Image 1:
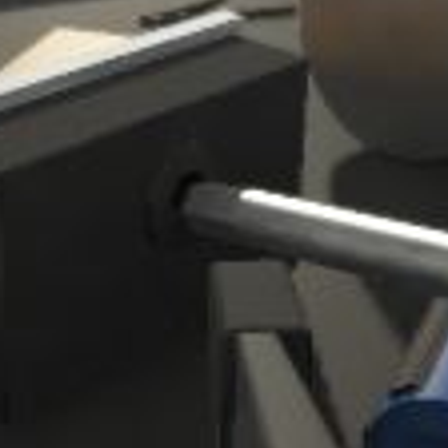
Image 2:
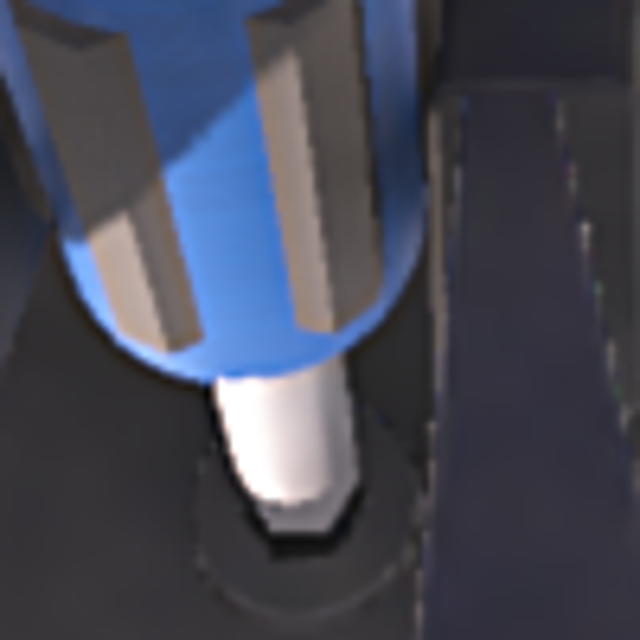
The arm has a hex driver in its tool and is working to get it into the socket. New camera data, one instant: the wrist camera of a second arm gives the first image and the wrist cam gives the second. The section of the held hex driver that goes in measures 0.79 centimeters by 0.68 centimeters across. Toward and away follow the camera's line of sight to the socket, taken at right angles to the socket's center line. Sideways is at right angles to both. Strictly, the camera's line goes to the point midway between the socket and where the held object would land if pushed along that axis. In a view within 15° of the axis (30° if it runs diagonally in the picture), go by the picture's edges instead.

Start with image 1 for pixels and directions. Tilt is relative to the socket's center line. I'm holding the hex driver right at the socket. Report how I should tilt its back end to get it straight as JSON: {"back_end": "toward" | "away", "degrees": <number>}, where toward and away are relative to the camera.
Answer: {"back_end": "away", "degrees": 5}
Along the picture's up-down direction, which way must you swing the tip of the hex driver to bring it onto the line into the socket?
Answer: Upward
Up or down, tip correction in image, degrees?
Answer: Up 8°
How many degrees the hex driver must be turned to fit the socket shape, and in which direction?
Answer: 7° counterclockwise
